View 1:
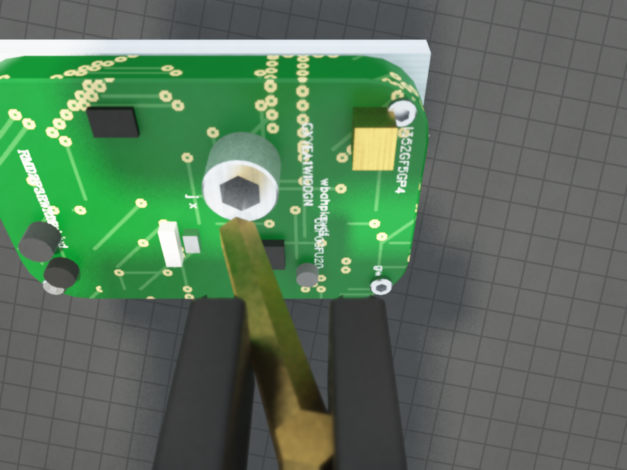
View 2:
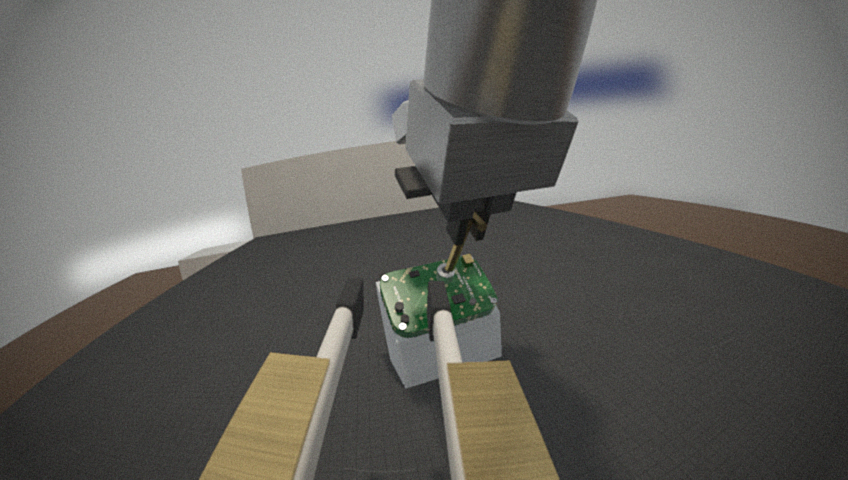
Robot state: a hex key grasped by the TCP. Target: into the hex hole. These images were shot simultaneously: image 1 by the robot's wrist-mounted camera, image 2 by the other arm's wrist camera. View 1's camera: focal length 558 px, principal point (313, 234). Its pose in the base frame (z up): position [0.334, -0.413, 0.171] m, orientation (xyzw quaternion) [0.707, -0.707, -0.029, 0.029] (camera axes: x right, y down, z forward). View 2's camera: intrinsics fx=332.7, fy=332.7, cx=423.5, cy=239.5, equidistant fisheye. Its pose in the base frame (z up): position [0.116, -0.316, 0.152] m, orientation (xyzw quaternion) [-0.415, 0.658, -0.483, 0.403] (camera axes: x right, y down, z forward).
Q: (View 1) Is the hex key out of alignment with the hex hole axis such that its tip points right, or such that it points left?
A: left
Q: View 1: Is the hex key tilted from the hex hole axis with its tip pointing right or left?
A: left
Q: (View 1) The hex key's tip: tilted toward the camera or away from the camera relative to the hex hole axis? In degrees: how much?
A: away, 15°
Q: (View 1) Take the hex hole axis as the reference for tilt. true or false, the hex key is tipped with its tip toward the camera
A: false
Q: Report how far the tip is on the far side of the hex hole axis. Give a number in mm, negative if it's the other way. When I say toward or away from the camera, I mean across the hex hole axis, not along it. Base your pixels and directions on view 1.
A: +4.0
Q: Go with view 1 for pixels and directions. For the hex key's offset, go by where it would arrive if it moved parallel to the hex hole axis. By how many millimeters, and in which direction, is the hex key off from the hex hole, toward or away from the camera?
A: 4.0 mm away from the camera
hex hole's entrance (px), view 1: (240, 193)
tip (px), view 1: (237, 232)
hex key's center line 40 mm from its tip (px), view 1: (295, 415)
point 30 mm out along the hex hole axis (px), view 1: (216, 339)
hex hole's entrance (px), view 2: (446, 269)
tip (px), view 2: (449, 269)
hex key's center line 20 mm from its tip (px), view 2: (458, 246)
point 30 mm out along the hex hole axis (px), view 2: (452, 242)
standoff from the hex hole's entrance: 5.3 mm
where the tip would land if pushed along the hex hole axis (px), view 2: (448, 274)
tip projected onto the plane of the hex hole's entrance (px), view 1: (240, 212)
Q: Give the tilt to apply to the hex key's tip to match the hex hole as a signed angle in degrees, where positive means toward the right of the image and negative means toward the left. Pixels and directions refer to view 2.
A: +6°
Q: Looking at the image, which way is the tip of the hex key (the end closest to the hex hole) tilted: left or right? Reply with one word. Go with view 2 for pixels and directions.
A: left
